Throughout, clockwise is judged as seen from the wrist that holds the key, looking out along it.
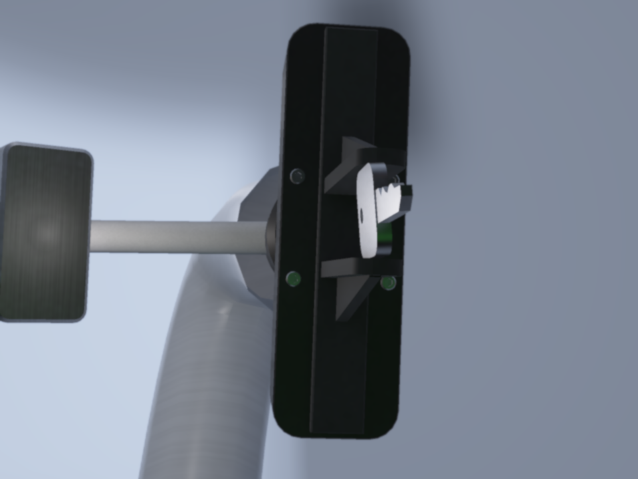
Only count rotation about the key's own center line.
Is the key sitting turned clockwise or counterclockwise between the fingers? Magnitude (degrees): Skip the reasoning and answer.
Clockwise, 6°
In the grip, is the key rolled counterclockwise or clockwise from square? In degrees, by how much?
Clockwise, 6°
